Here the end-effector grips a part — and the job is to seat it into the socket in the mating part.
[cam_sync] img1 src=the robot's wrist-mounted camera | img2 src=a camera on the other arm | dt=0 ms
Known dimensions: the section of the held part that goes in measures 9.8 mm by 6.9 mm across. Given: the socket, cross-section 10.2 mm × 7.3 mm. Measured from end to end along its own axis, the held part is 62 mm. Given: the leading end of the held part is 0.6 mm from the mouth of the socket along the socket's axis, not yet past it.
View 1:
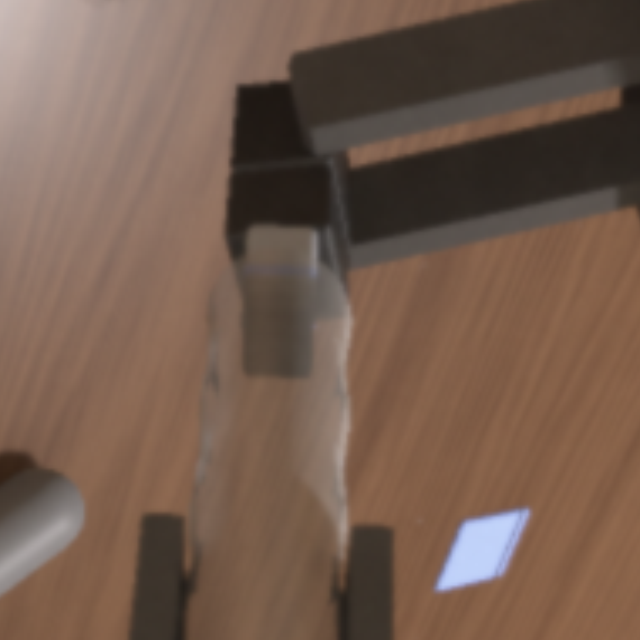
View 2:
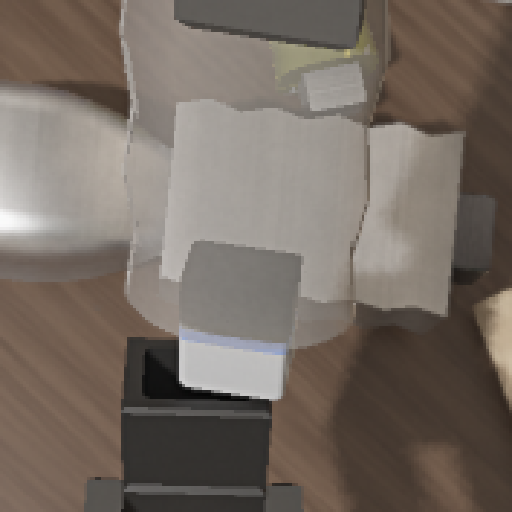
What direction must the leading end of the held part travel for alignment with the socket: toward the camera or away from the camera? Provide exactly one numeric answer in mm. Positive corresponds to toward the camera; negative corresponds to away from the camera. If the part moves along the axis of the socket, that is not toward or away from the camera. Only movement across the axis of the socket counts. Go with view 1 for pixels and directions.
-3.5
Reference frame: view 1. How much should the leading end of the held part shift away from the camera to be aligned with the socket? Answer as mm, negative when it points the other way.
3.5
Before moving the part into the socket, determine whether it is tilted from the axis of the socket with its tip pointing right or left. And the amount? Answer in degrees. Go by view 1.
0°
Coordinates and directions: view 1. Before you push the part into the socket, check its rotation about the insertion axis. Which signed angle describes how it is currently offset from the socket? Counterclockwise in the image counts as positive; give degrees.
-10°
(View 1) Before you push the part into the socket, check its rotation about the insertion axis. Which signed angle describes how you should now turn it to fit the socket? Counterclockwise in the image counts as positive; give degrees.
+10°
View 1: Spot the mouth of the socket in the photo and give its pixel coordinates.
(287, 280)
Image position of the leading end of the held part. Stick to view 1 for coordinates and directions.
(282, 260)
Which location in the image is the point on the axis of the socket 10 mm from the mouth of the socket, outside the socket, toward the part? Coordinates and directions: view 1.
(283, 354)
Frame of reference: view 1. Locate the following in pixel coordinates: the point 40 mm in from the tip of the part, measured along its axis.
(264, 594)
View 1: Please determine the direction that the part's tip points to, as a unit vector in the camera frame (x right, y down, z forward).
[0.02, -0.84, 0.54]
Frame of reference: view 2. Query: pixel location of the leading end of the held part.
(236, 370)
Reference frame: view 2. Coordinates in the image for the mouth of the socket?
(197, 373)
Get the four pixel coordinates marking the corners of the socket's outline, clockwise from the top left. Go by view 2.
(144, 346), (252, 350), (253, 401), (140, 398)
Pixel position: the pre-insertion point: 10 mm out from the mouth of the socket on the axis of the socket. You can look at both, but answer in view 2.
(200, 285)
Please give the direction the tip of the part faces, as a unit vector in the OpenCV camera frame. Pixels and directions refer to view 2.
[-0.06, 0.69, 0.73]
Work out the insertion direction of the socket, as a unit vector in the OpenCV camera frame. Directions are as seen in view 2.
[-0.06, 0.69, 0.73]
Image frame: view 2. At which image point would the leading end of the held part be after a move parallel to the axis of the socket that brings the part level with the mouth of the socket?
(236, 375)
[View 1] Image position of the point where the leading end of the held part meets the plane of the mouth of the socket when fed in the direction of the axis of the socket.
(282, 256)
